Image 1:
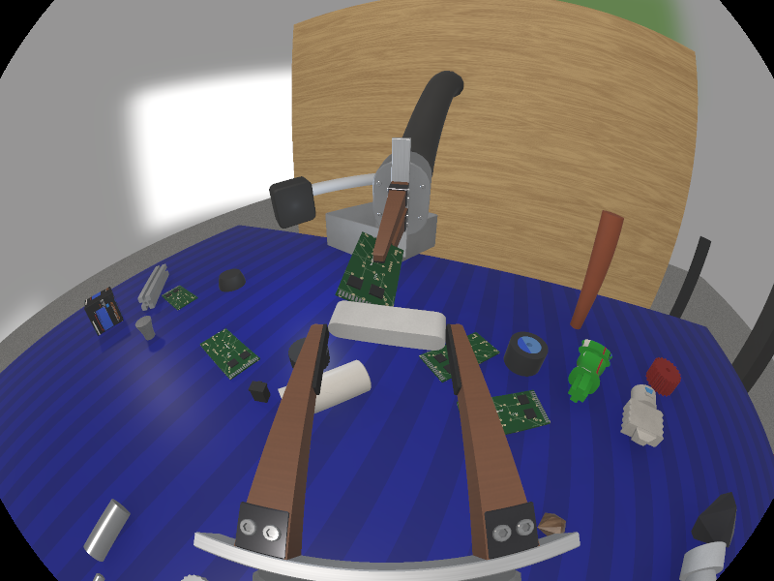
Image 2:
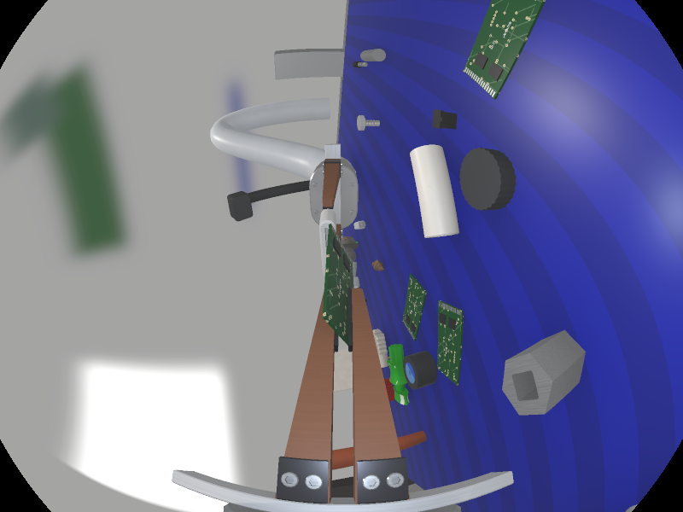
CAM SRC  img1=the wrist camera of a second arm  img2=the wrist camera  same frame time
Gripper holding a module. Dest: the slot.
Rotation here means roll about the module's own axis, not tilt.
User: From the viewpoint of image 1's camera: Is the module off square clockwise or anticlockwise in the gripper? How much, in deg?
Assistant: clockwise, 24°
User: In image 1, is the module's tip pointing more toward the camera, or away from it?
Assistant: toward
